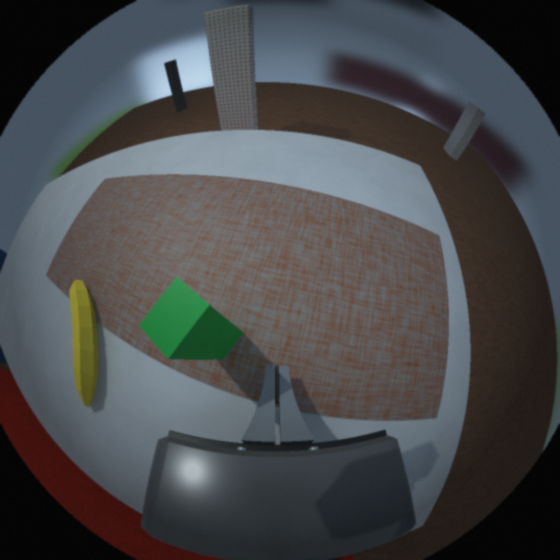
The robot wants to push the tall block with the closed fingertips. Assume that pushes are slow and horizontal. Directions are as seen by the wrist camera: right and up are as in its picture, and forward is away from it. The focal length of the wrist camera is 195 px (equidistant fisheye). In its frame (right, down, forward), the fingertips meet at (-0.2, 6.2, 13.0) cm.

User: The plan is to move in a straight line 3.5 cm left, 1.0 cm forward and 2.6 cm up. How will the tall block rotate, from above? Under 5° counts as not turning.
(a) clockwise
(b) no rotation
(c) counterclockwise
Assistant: c

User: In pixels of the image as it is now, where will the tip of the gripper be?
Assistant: (230, 328)

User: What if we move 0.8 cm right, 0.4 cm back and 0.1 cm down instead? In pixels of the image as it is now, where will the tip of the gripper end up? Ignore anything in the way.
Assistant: (287, 369)

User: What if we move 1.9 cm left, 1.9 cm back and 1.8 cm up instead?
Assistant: (245, 352)

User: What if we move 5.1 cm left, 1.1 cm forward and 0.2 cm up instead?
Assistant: (213, 355)
